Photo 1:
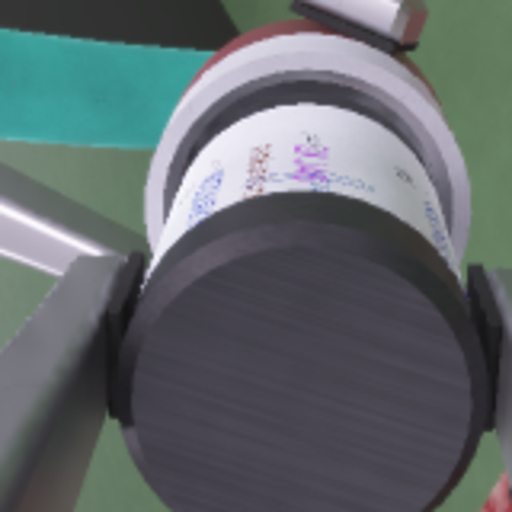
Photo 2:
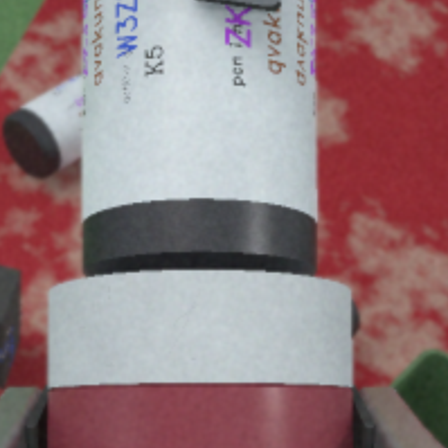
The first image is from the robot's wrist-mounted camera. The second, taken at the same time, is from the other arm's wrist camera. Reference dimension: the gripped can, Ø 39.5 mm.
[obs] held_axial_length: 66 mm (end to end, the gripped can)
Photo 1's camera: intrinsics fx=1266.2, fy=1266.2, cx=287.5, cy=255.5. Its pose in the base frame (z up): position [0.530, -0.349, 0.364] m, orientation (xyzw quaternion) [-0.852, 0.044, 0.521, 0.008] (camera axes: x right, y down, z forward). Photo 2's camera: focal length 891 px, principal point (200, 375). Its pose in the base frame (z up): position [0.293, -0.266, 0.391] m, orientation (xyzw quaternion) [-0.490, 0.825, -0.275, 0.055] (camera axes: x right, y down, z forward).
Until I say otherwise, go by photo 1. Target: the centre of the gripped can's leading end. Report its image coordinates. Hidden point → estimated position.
(307, 216)
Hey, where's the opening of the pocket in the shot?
(307, 213)
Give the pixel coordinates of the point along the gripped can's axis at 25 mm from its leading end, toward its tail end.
(305, 272)
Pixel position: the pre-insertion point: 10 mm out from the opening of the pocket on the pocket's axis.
(306, 234)
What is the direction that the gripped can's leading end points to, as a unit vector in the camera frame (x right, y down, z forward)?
[0.02, -0.33, 0.94]
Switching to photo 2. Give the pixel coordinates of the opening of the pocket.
(199, 295)
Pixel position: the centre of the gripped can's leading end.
(199, 285)
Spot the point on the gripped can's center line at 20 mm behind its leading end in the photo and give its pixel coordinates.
(199, 168)
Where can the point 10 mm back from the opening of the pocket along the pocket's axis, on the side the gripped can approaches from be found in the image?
(199, 236)
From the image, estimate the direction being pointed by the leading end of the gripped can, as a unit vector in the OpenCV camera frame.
[0.00, 1.00, -0.05]
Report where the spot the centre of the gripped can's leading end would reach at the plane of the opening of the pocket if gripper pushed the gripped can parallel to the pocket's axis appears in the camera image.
(199, 295)
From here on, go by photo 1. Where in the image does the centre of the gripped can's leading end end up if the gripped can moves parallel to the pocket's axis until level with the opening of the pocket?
(307, 213)
